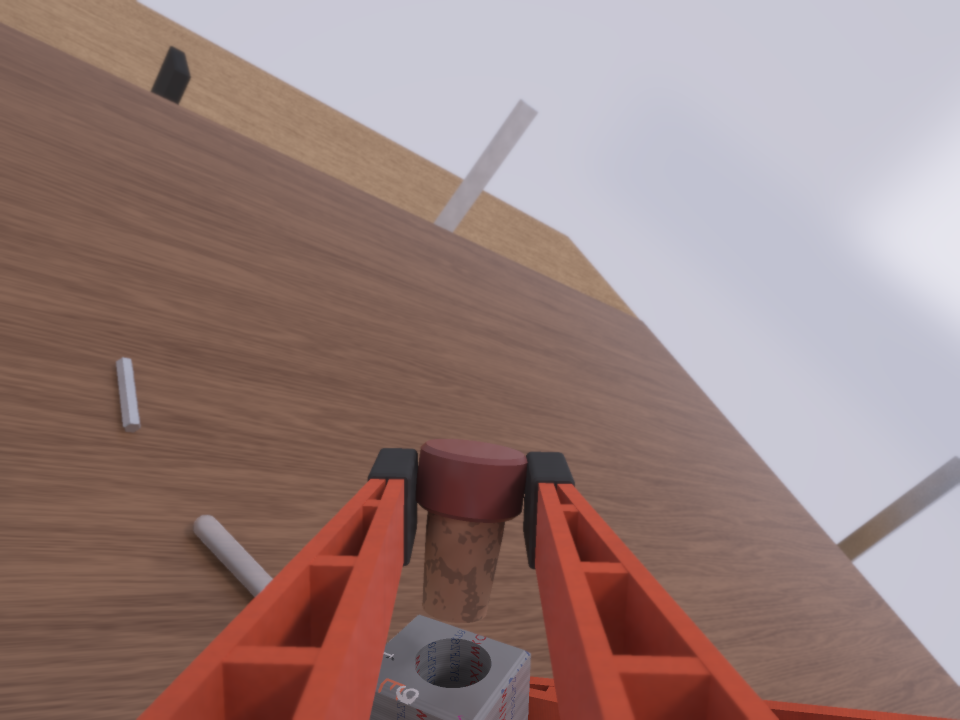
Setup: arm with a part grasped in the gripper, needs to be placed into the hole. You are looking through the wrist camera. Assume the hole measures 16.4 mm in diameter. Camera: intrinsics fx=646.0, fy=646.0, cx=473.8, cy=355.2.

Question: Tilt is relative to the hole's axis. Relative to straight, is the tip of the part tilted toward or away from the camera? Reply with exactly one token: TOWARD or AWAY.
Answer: TOWARD
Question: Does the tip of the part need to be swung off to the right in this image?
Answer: Yes.
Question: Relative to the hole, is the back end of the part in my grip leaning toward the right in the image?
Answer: Yes
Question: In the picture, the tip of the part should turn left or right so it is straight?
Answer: right
